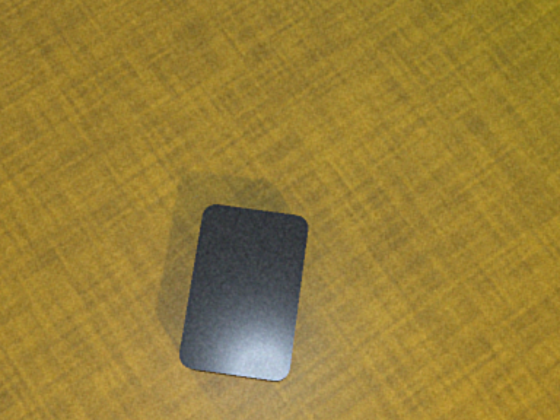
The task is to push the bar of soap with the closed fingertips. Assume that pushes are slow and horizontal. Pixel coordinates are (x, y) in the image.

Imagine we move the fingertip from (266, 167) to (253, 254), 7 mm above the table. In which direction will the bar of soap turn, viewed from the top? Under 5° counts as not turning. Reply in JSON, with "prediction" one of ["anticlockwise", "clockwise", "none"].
{"prediction": "none"}
